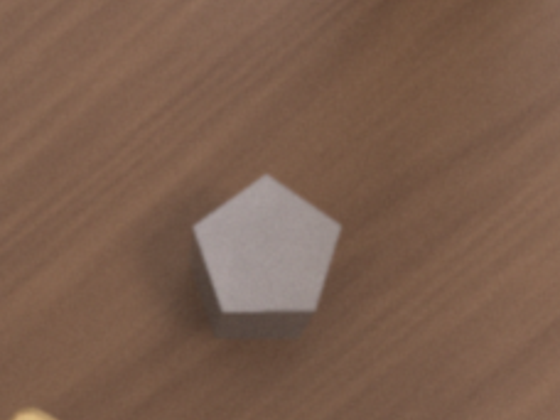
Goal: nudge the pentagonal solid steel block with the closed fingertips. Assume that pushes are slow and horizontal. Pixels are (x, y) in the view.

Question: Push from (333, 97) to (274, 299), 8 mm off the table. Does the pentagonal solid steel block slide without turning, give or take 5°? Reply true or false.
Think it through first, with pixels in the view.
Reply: In the view, it goes mostly down.
The center of mass is at (261, 266). Projected to the push's height, it's at (258, 276).
The push's line passes right of the center of mass.
Pushing down, right of the center of mass, turns it clockwise.
Answer: false
